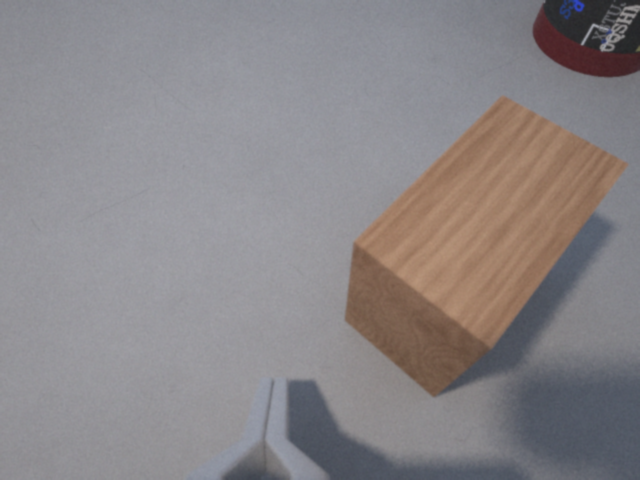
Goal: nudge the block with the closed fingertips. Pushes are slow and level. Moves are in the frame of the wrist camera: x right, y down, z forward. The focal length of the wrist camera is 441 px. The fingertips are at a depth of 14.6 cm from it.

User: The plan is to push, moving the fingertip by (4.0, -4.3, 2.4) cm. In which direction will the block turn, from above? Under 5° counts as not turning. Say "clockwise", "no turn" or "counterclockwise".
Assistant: clockwise
